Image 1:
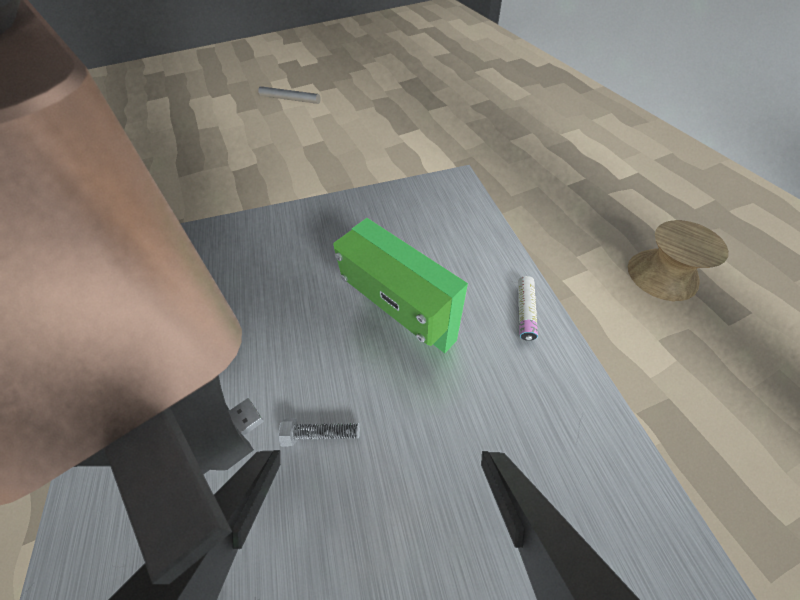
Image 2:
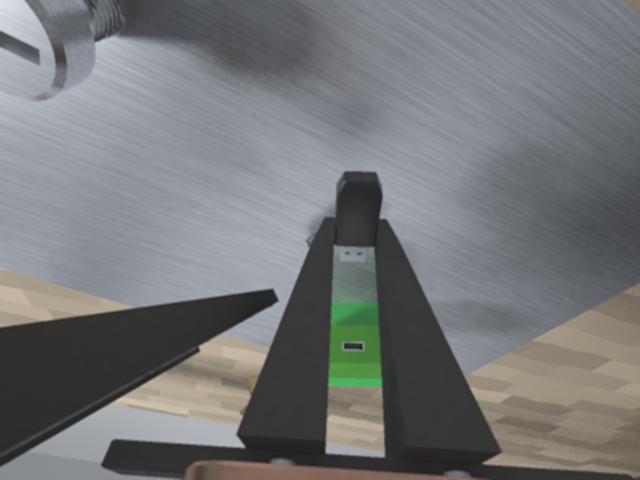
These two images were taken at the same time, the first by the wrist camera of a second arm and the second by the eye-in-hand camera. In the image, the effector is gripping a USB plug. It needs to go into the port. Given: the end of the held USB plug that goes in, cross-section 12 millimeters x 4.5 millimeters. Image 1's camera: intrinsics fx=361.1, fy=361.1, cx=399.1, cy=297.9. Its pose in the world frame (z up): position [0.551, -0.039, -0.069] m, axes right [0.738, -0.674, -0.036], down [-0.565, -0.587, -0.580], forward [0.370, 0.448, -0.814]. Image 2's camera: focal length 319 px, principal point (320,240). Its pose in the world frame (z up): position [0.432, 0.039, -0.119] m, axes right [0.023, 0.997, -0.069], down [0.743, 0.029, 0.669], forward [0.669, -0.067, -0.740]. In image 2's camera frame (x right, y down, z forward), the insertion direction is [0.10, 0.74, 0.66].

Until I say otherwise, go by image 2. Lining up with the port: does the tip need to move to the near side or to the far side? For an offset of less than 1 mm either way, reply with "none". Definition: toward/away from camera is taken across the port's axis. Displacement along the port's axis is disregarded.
Far side
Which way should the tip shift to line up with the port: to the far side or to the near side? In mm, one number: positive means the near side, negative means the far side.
-2.3
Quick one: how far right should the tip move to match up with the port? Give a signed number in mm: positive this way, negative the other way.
-1.9
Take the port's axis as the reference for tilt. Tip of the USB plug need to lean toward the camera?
Yes
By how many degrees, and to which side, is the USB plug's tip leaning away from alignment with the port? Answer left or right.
5 degrees, left
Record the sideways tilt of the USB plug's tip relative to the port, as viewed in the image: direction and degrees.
Left, 5°
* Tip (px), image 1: (256,409)
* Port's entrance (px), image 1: (389,300)
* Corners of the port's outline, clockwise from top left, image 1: (380,292), (397,304), (398,309), (381,297)
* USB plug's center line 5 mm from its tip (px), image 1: (245,416)
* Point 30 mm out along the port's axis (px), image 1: (347,338)
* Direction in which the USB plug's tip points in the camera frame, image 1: [0.75, -0.51, 0.41]
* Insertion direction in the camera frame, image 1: [0.68, -0.61, 0.40]
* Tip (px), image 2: (352,258)
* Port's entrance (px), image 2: (353,346)
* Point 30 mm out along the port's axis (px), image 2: (351,318)
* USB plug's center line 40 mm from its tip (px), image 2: (359,186)
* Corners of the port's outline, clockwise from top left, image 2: (343,342), (363,342), (363,349), (343,349)
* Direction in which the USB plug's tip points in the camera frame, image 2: [0.01, 0.70, 0.72]
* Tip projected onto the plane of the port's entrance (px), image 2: (356,349)
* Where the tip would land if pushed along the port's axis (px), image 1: (386,296)
